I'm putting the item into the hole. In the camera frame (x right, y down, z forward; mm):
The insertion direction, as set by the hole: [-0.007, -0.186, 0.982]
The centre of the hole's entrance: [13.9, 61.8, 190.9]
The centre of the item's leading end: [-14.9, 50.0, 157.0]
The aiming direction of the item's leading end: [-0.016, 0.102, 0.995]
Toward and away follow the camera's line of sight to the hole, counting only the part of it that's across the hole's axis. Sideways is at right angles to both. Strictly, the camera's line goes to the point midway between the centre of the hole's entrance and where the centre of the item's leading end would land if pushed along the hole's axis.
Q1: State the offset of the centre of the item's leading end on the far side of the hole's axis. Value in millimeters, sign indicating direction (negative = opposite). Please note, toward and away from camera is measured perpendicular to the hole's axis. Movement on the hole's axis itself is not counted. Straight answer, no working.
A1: -18
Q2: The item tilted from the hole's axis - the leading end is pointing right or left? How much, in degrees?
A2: left, 1°
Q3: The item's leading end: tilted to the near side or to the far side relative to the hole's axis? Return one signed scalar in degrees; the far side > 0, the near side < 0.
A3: +17
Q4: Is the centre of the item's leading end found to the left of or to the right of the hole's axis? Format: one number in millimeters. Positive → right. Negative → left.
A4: -29
